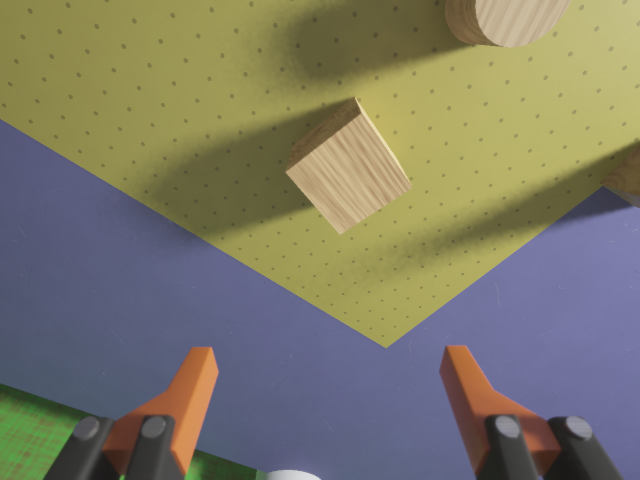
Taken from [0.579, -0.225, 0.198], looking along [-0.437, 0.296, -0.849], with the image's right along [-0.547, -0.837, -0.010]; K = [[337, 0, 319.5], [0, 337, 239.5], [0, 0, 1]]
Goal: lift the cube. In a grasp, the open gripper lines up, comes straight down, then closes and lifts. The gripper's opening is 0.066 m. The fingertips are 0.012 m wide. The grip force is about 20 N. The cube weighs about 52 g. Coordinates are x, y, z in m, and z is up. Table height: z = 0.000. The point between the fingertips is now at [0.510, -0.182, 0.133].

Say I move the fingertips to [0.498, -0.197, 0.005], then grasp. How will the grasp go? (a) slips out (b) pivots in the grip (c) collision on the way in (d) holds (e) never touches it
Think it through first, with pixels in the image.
Open fingertips: [302, 190] and [410, 188]
Their height above the table: 0.005 m
Way in: clear.
The fingers overlap it by 0.039 m from their tips.
They meet a corner or a slope.
That's too steep for friction to hold.
Answer: a
